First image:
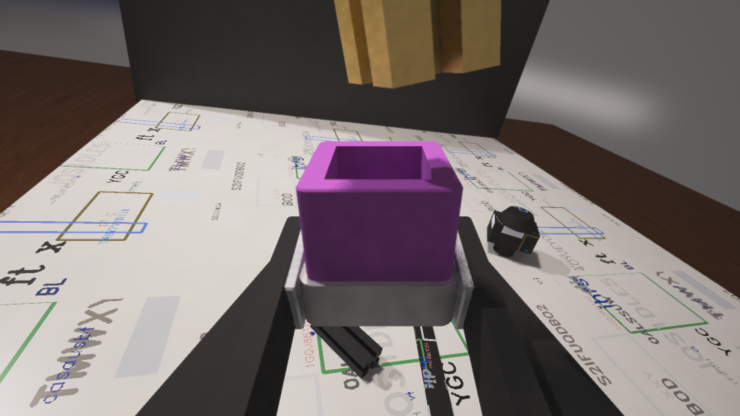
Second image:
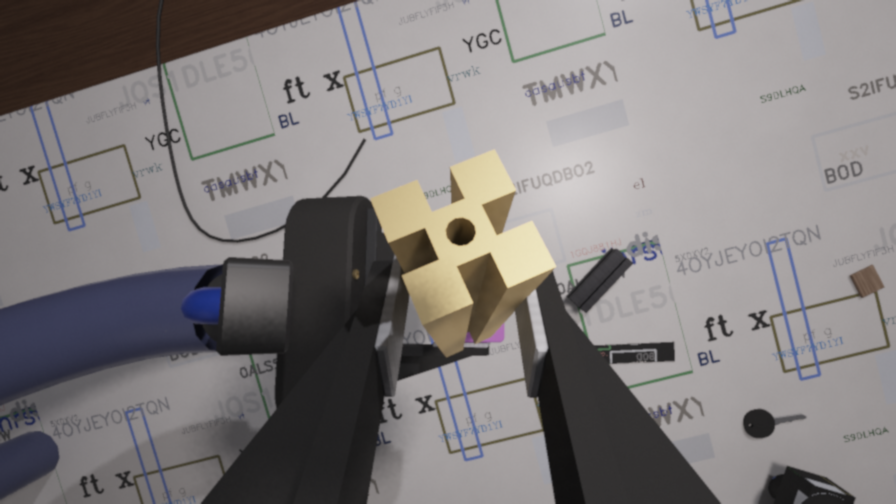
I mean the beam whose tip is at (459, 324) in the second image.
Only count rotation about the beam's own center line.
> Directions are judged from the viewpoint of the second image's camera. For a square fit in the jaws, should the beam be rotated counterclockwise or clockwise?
clockwise
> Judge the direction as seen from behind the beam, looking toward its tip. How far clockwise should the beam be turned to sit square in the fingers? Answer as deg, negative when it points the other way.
24.0
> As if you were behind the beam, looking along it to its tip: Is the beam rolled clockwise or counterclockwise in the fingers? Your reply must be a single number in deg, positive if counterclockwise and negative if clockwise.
24.0
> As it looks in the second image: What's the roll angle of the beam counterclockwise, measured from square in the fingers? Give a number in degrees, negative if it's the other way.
24.0
